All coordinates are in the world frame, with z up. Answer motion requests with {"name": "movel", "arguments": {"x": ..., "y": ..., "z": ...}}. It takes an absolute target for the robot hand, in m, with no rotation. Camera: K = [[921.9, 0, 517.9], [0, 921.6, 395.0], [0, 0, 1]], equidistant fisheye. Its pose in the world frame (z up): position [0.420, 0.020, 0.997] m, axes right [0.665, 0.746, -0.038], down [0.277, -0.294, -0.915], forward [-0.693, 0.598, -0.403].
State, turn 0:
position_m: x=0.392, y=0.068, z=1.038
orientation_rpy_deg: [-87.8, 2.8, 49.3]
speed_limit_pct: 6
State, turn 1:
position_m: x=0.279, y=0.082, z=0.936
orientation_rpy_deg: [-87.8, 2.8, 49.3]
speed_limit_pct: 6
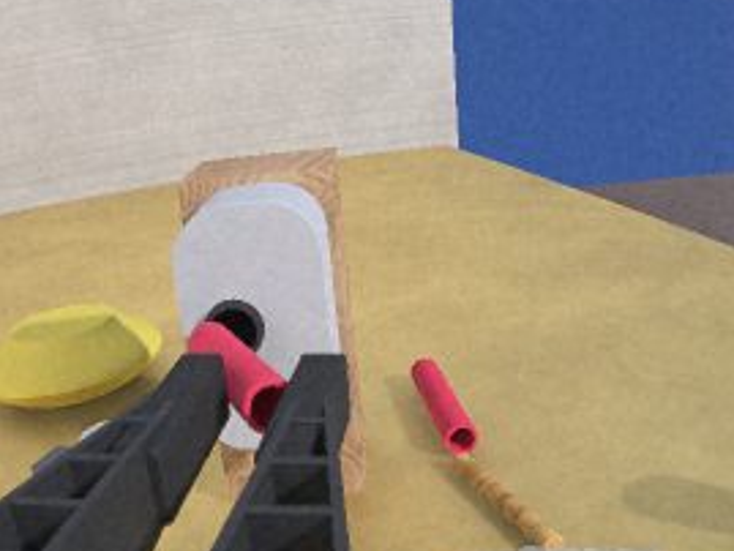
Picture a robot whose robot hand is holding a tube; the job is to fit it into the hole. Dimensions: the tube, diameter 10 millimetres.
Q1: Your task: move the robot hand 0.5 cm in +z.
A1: {"name": "movel", "arguments": {"x": 0.279, "y": 0.082, "z": 0.941}}
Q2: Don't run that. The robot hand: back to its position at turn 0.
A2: {"name": "movel", "arguments": {"x": 0.392, "y": 0.068, "z": 1.038}}
